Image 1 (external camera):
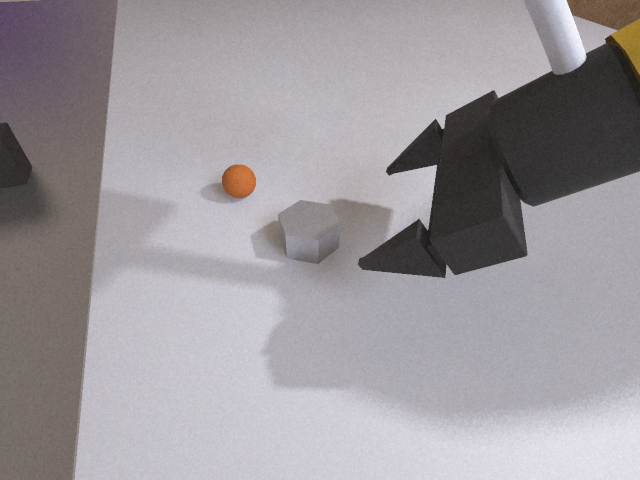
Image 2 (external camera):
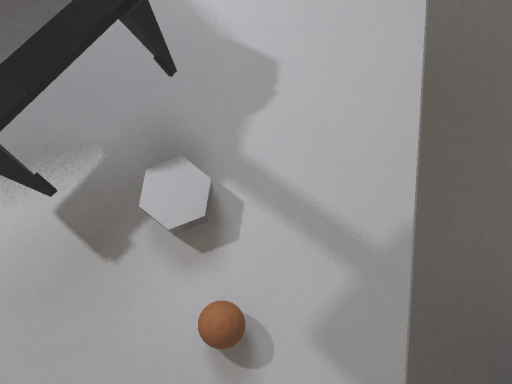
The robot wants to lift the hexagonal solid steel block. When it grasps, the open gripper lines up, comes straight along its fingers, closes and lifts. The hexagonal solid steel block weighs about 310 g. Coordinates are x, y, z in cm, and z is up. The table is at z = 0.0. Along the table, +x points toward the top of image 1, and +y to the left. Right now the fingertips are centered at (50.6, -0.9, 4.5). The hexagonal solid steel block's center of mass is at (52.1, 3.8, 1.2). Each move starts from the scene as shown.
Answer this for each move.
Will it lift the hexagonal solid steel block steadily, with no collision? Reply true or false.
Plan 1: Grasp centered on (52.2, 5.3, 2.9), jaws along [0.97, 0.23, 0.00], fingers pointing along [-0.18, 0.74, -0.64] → false
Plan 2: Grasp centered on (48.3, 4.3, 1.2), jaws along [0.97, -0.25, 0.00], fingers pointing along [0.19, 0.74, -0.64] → false
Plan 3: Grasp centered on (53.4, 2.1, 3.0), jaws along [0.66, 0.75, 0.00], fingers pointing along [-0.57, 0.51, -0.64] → false
